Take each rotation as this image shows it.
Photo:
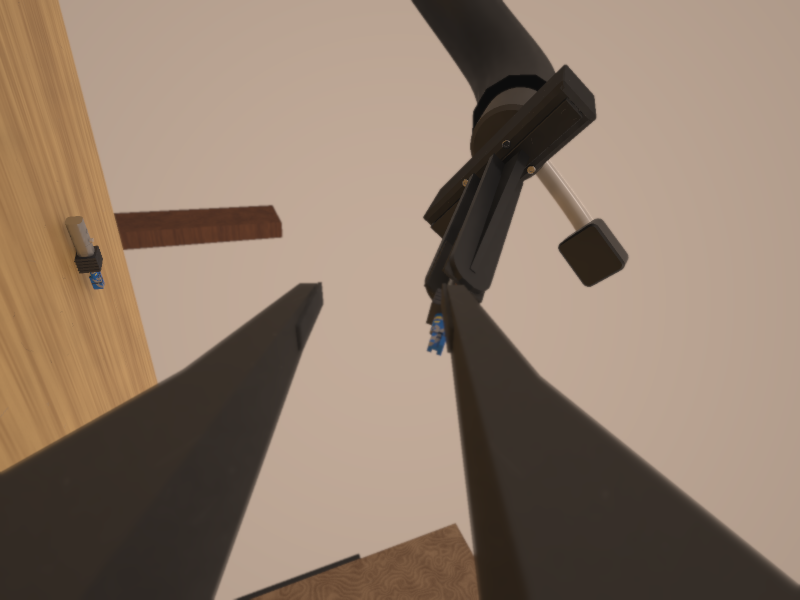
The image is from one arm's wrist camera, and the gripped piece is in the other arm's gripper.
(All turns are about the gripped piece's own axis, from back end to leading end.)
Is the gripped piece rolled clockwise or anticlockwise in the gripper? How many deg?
29 deg anticlockwise

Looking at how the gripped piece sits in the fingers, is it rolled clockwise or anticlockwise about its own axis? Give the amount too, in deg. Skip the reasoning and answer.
29 deg anticlockwise
